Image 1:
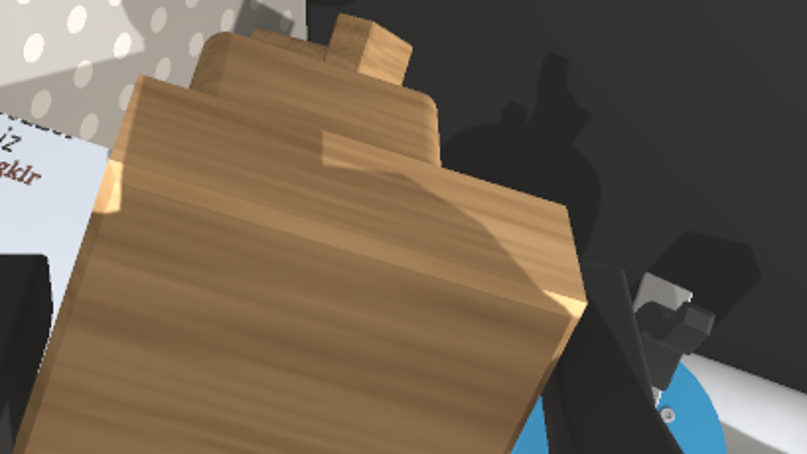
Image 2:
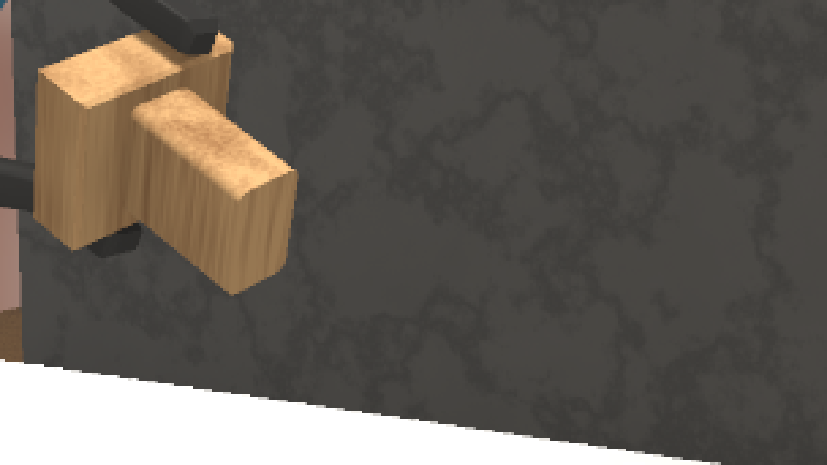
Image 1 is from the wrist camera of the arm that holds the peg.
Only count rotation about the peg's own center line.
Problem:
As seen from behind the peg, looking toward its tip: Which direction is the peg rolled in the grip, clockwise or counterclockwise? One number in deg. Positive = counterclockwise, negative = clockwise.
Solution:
-19

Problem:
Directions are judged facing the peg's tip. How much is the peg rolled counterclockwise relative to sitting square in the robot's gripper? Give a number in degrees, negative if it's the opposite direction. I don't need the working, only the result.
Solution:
19

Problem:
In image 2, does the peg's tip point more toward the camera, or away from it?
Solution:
Toward

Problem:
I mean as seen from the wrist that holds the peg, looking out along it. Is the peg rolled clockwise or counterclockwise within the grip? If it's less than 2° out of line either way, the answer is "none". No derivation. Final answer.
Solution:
Clockwise
